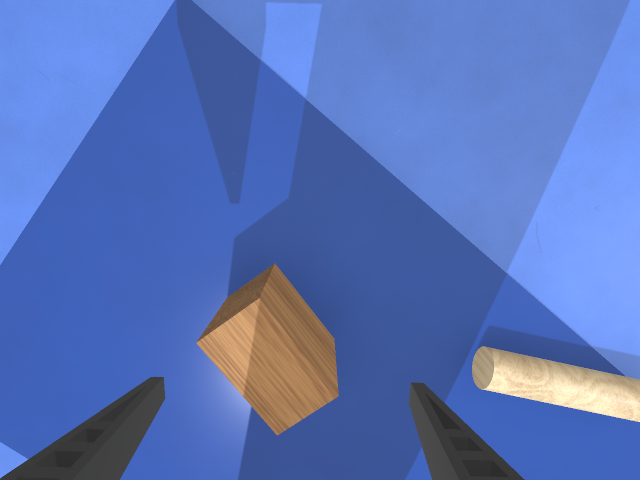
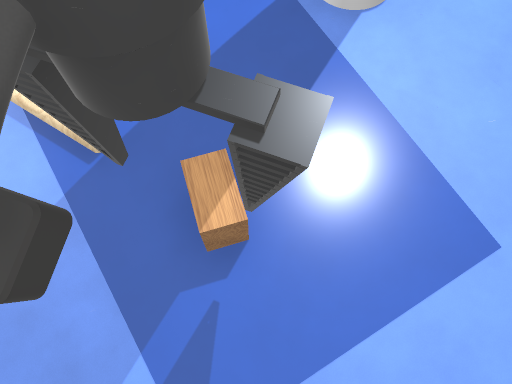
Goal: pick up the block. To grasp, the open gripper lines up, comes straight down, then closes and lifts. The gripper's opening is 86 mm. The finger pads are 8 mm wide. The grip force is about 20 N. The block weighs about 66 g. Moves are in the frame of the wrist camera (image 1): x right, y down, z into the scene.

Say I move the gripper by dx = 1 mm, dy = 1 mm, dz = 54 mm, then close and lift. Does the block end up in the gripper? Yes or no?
Yes

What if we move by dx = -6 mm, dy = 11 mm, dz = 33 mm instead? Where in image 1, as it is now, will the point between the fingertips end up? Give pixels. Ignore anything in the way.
[281, 384]

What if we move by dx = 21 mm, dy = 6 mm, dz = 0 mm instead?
[345, 408]
